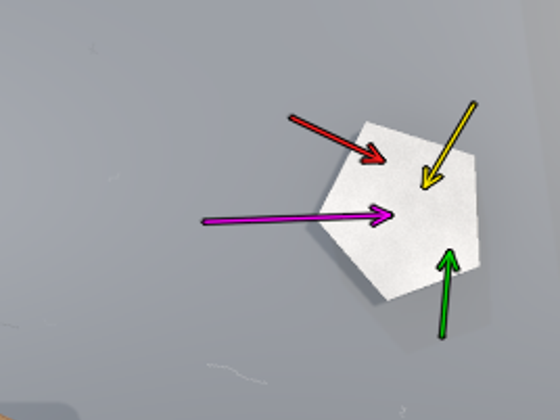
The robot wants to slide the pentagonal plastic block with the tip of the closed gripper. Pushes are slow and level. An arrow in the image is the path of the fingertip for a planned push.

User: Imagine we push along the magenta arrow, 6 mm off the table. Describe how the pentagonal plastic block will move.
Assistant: It slides along with almost no turn.
